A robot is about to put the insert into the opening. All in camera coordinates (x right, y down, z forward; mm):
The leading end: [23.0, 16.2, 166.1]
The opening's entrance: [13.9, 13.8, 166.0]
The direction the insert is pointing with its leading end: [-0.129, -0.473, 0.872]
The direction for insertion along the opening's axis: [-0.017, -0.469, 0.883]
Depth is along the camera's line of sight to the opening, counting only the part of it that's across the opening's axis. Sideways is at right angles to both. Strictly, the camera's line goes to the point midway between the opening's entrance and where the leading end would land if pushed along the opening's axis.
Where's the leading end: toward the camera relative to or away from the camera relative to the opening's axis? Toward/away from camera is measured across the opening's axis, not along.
Away
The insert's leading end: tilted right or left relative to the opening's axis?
Left
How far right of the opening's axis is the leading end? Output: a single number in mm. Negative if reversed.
8.3
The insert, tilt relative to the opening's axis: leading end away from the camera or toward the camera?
Toward
